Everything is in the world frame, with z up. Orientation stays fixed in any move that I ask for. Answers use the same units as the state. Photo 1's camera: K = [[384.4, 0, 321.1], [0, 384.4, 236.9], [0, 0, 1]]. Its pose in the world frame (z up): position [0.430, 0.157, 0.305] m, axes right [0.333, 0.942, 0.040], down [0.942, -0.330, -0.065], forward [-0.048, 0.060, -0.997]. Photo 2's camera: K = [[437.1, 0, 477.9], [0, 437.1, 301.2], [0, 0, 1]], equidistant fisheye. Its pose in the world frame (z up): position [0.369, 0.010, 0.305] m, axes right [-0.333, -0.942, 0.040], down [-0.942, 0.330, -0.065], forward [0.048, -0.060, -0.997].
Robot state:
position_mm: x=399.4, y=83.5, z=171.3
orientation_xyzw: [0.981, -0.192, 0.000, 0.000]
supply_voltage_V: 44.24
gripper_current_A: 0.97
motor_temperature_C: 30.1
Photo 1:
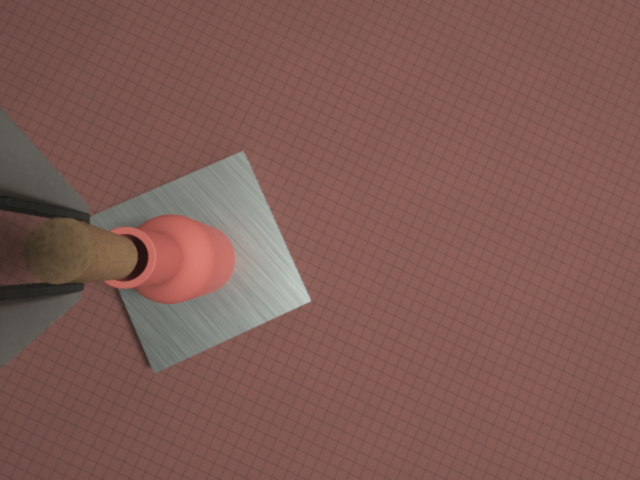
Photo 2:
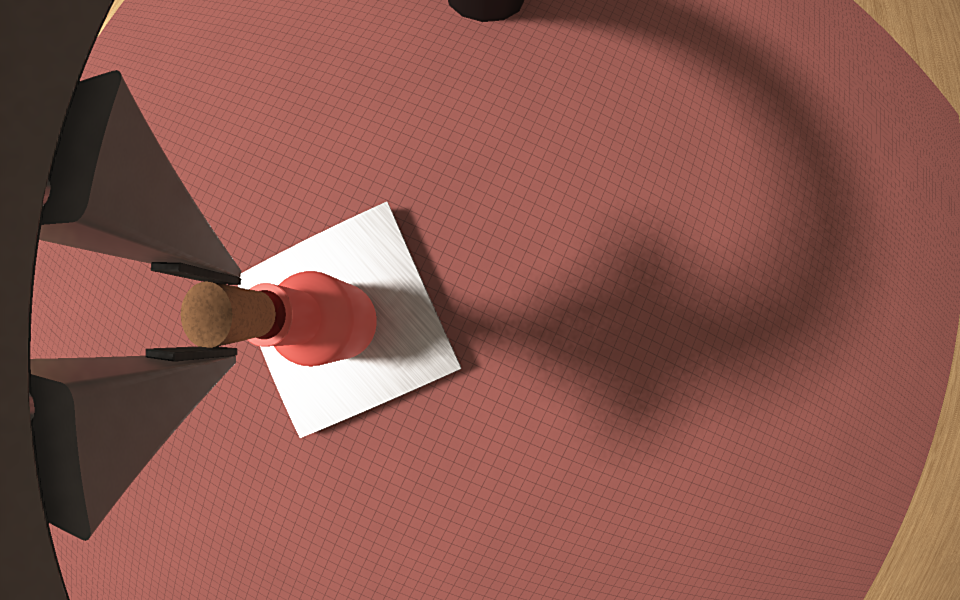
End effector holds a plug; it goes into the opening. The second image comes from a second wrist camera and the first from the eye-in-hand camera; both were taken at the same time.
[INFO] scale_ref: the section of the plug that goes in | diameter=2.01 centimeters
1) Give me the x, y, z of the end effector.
x=399.4, y=83.5, z=171.3
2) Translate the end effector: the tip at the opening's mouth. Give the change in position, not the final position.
x=0.0, y=0.0, z=-8.2
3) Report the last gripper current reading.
0.97 A
